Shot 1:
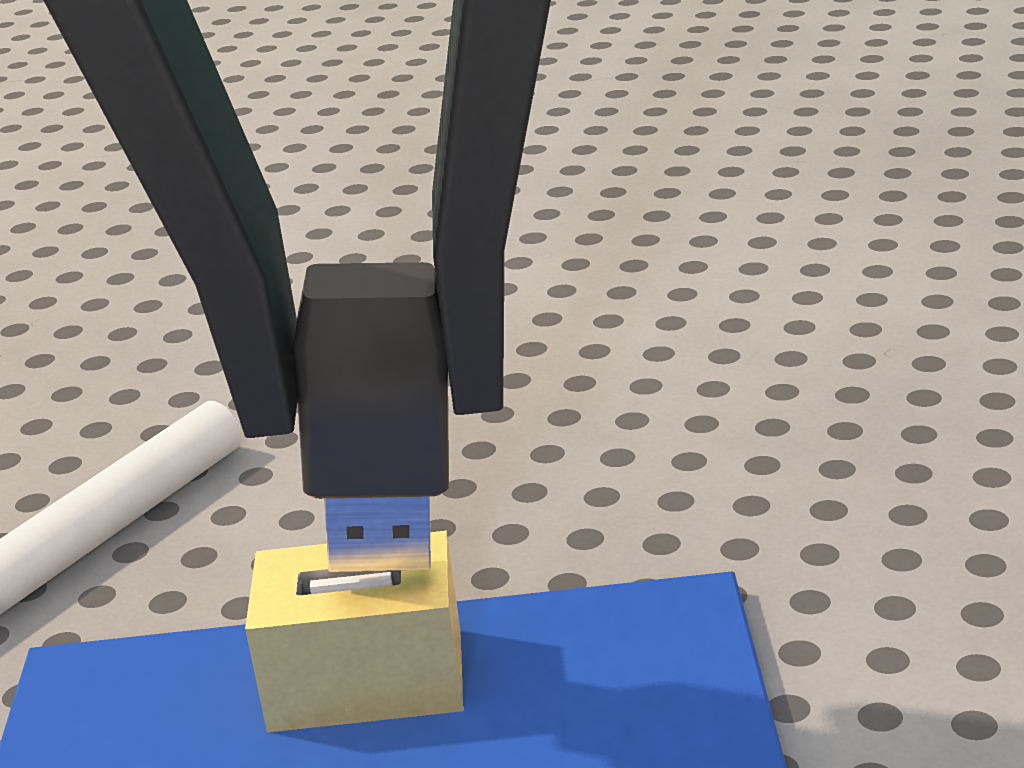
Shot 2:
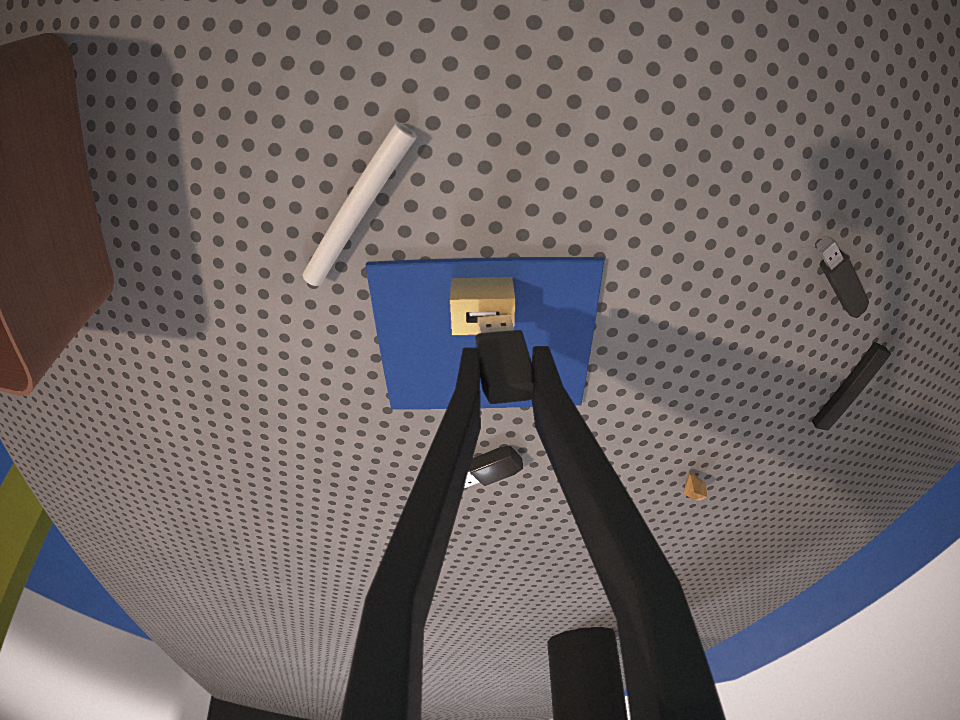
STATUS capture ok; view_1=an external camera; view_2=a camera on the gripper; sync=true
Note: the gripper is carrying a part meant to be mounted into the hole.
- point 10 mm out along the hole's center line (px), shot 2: (483, 333)
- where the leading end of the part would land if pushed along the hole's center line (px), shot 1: (382, 574)

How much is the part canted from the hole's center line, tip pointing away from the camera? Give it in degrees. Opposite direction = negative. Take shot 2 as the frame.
-2.3

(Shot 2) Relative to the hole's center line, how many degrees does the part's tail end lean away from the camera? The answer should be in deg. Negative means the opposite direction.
+2.3
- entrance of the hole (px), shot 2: (482, 317)
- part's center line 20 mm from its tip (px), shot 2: (502, 356)
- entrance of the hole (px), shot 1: (349, 578)
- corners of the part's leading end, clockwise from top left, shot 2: (477, 316), (510, 314), (509, 323), (477, 326)
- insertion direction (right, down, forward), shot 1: [0.10, 0.87, 0.48]
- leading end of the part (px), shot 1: (379, 560)
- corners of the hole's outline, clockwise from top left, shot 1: (298, 572), (401, 560), (401, 584), (295, 596)
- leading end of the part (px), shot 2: (493, 320)
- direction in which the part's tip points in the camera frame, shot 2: [-0.12, -0.66, 0.74]
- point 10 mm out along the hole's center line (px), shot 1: (336, 507)

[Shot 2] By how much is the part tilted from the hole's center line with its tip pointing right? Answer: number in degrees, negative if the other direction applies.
-6.0

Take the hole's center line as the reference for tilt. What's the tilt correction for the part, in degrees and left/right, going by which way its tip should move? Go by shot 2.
6.0° right

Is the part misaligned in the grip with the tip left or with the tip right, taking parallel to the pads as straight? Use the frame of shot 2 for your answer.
left
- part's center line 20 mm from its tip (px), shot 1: (374, 416)

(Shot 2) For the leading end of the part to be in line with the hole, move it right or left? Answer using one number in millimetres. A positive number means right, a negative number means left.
-4
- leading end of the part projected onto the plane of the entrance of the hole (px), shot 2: (493, 317)
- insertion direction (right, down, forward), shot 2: [-0.02, -0.64, 0.77]
